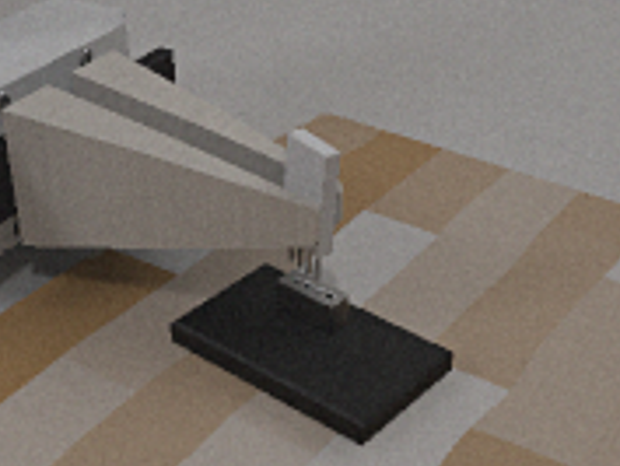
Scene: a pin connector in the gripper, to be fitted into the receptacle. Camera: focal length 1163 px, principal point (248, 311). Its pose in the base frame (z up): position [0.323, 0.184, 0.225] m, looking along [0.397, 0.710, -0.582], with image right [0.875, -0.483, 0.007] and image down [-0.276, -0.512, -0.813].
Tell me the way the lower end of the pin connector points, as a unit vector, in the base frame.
[-0.04, -0.02, -1.00]
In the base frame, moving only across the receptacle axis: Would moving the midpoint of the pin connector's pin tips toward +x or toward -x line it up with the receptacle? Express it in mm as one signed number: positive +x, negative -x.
-0.3
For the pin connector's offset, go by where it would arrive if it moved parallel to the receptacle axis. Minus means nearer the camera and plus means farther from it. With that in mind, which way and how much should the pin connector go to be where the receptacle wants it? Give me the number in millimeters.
-4.2 mm
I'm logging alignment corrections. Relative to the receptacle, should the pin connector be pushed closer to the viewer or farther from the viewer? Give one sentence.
It should be pushed closer to the viewer.
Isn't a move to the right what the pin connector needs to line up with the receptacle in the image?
Yes
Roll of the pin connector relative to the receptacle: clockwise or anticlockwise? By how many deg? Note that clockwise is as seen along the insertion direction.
Can't tell exactly from this view: probably between 43.0 degrees clockwise and 11.0 degrees clockwise. I'd look again from closer, or from another side.
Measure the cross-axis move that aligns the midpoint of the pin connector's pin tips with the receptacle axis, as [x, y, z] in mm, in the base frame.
[-0.3, -4.8, 0.0]
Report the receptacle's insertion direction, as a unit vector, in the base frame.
[0.00, 0.00, -1.00]
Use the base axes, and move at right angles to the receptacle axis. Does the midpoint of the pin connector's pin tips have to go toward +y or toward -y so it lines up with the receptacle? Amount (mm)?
-y, 4.8 mm
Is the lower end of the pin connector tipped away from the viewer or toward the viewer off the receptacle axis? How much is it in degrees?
Toward, 2.1 degrees
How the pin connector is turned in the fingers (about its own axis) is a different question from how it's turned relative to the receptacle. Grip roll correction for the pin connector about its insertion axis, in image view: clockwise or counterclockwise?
counterclockwise
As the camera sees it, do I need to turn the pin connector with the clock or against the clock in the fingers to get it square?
against
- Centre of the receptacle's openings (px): (312, 287)
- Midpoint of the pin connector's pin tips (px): (304, 270)
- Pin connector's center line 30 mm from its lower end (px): (312, 161)
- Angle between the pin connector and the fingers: 93.4 degrees
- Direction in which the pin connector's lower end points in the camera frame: [-0.04, 0.83, 0.55]
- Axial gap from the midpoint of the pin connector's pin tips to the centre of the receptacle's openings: 2.3 mm
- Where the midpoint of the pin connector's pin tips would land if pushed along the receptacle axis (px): (303, 277)
